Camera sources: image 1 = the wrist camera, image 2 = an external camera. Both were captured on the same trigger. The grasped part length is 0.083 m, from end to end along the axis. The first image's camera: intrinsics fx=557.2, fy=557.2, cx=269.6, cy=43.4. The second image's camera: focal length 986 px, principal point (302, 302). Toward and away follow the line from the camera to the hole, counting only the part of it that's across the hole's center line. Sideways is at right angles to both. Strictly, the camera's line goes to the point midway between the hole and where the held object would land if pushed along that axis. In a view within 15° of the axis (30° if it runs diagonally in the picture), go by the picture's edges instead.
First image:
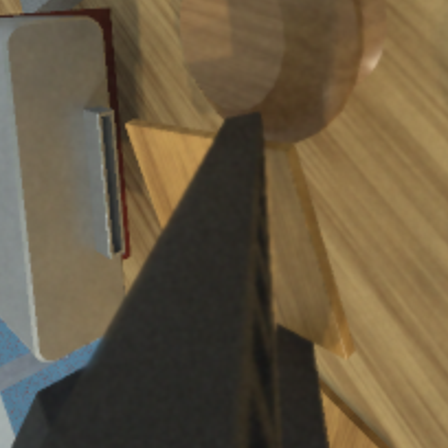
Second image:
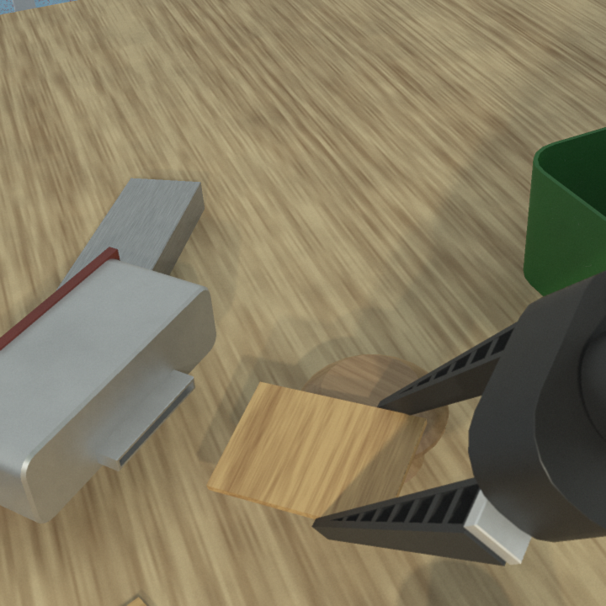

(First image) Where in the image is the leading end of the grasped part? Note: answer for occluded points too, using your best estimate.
(155, 195)
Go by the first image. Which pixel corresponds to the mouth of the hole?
(112, 184)
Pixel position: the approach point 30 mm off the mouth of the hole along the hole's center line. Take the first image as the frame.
(152, 202)
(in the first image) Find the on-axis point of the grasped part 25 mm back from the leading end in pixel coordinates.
(193, 209)
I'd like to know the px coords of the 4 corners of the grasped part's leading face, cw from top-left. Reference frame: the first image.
(124, 123), (133, 119), (184, 263), (176, 269)
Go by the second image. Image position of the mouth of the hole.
(158, 422)
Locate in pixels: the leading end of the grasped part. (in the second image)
(234, 433)
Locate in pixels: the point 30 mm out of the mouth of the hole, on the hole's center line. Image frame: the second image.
(211, 442)
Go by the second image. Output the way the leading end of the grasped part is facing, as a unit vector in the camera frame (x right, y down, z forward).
[-0.90, -0.16, 0.41]
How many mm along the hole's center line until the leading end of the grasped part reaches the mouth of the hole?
39.6 mm
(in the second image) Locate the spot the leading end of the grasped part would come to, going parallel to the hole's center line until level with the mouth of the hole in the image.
(164, 407)
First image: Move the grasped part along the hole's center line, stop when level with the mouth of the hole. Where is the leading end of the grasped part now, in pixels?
(101, 173)
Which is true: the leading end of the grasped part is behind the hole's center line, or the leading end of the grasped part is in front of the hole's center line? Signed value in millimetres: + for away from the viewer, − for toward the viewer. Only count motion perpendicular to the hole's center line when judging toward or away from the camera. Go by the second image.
0.4
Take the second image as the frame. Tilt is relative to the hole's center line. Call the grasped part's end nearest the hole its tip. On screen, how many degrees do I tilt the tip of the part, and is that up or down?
6°, up
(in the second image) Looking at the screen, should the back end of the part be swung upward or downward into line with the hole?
downward
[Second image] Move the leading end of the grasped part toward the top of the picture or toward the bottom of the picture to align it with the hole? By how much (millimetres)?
7.5 mm down
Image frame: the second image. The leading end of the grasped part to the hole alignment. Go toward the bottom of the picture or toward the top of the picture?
Down
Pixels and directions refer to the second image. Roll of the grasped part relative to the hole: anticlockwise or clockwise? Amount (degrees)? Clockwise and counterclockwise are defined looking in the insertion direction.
13° anticlockwise
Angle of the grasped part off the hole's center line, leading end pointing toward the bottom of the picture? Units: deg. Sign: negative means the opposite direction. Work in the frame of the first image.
1
